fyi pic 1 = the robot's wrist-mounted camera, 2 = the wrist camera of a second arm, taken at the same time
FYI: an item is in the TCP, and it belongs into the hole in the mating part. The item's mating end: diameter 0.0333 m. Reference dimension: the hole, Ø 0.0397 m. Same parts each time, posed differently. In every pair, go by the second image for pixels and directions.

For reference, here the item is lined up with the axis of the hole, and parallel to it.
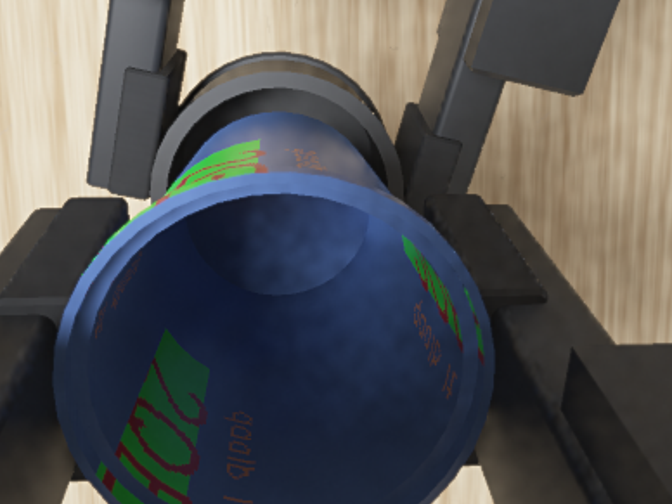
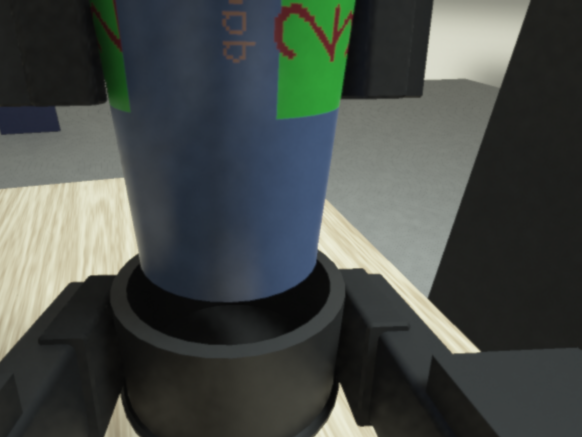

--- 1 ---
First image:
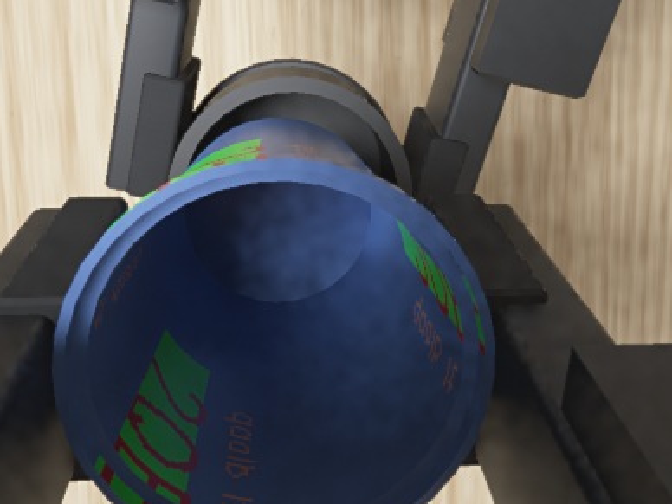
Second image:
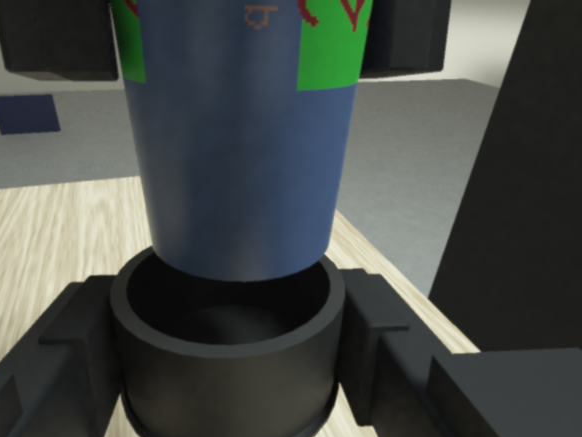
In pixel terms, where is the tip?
(241, 231)

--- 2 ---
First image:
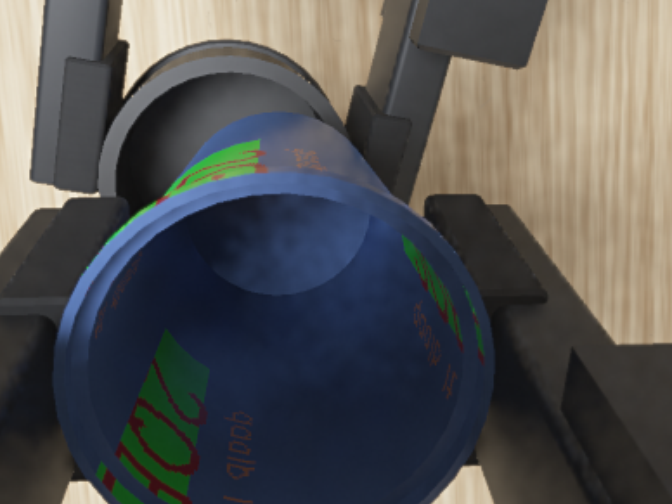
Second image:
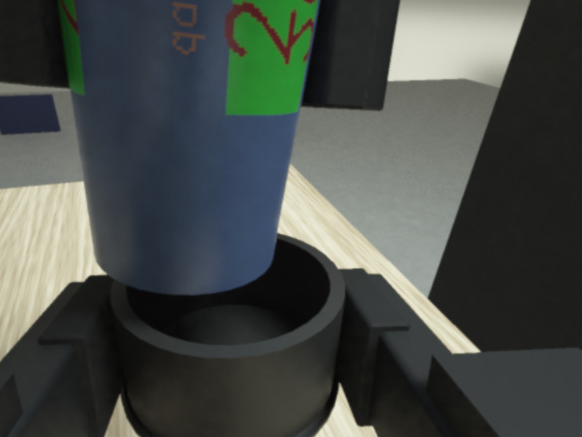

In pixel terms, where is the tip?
(187, 246)

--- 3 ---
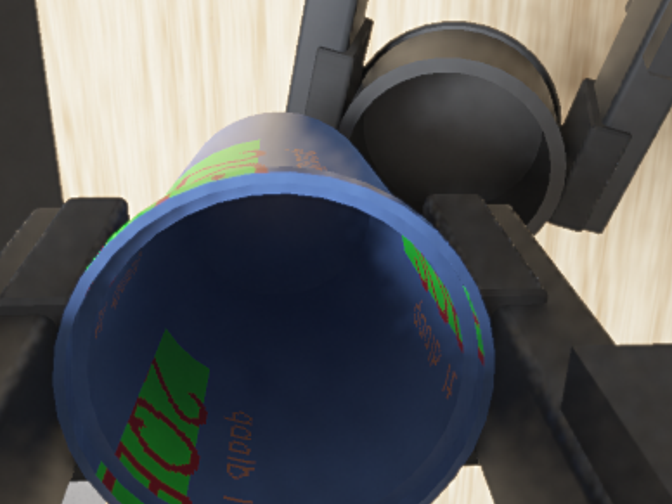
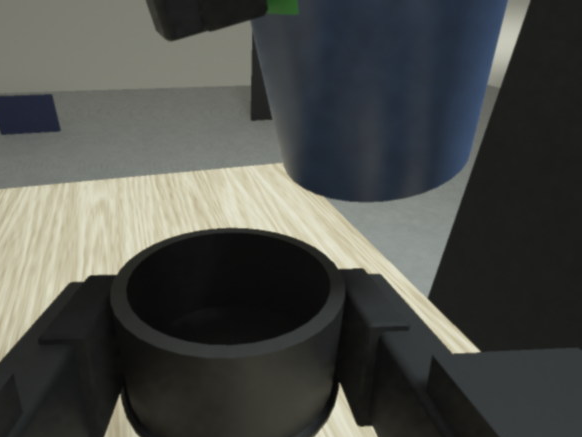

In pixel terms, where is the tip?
(370, 147)

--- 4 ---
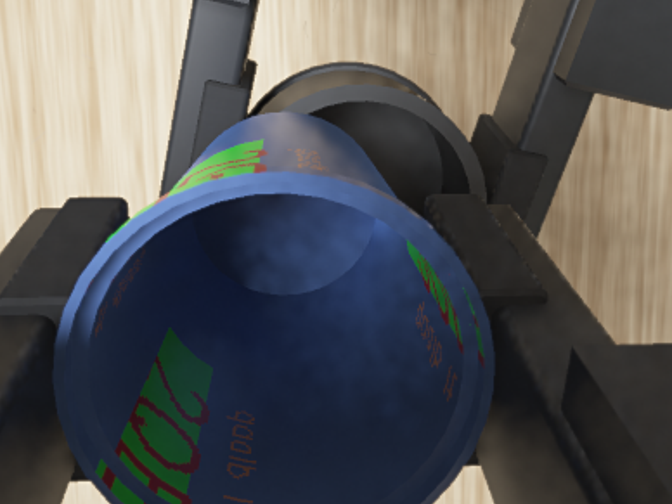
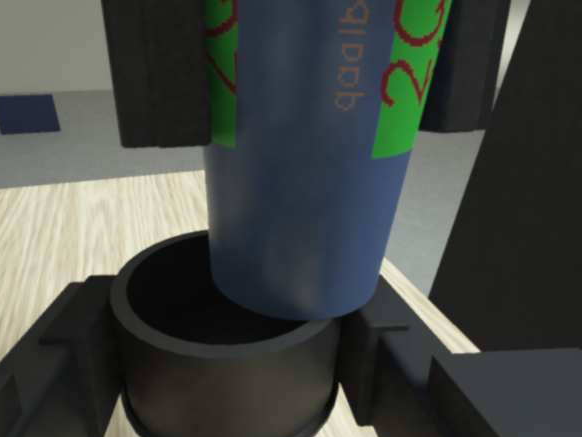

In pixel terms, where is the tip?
(293, 268)

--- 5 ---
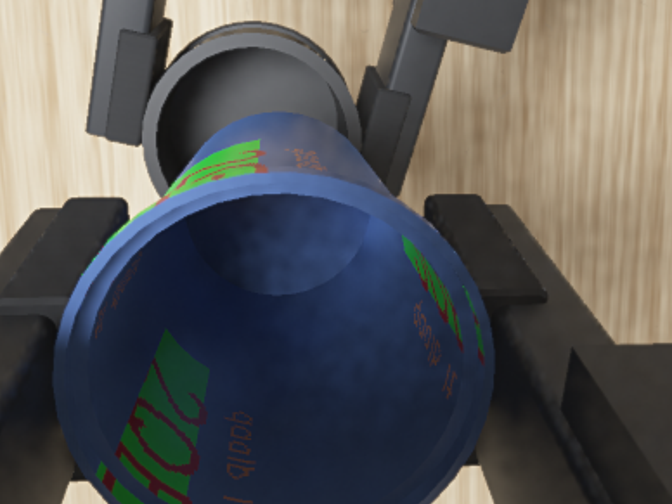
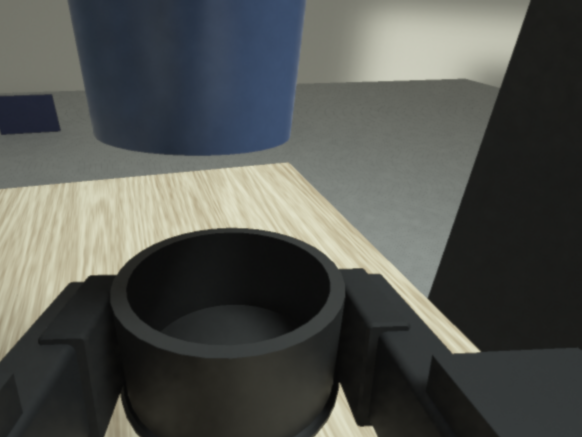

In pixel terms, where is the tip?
(195, 131)
